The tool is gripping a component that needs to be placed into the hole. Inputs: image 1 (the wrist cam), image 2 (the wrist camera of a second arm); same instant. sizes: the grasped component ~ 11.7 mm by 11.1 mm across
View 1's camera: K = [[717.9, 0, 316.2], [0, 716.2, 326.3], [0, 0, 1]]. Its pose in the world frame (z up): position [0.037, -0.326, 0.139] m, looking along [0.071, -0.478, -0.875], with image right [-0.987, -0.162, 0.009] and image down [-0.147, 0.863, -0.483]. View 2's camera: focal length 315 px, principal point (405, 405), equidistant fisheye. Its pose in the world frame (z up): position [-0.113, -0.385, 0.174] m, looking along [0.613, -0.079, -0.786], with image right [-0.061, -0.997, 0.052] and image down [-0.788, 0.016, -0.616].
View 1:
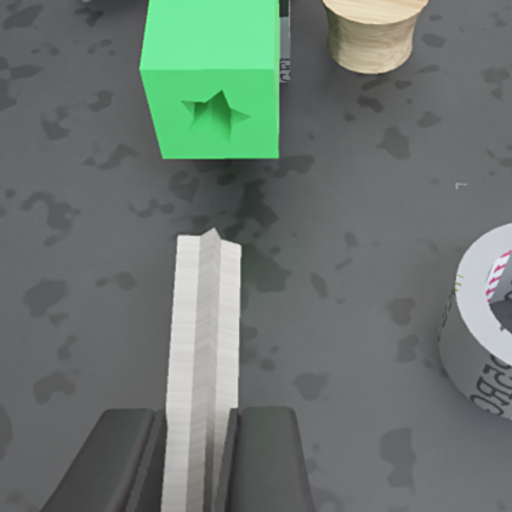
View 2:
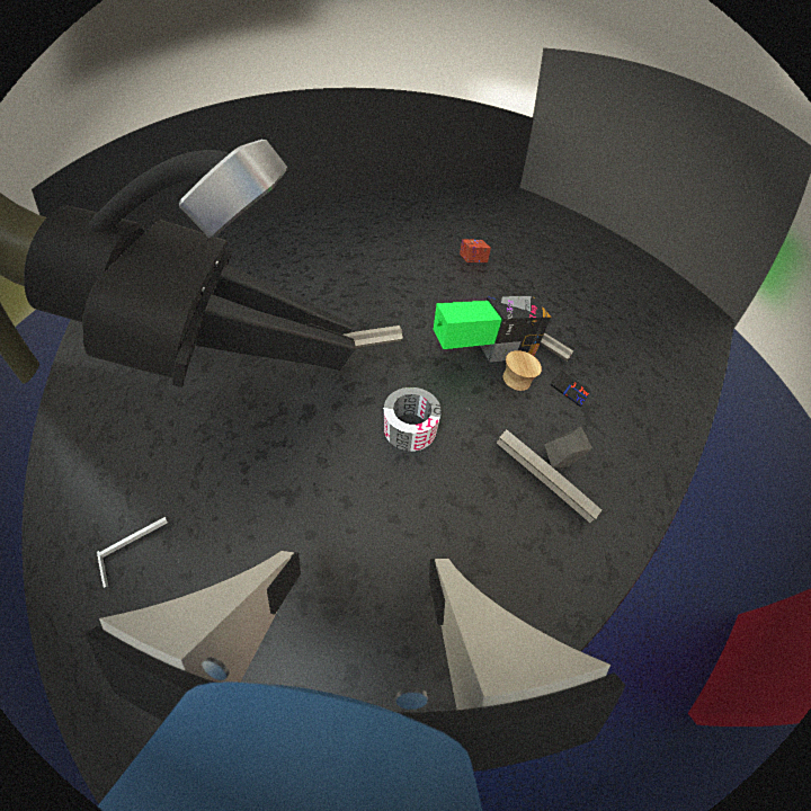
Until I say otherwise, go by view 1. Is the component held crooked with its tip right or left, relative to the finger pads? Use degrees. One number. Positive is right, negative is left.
-1
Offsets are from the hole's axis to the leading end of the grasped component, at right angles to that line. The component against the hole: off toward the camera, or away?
away
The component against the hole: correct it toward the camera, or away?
toward the camera
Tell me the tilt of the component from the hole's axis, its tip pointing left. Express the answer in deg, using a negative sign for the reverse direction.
1
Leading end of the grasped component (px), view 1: (207, 244)
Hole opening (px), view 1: (214, 117)
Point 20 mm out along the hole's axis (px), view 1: (209, 193)
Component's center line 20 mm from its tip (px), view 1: (203, 339)
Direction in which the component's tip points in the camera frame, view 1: [-0.03, -0.88, 0.47]
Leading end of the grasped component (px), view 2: (401, 333)
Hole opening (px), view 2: (440, 326)
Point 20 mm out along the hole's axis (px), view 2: (414, 328)
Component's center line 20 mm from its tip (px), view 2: (374, 337)
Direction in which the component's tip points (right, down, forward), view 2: [0.97, -0.18, 0.18]
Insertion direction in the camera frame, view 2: [0.97, -0.16, 0.19]
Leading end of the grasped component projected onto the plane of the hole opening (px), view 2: (439, 329)
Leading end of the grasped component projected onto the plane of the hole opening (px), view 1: (215, 126)
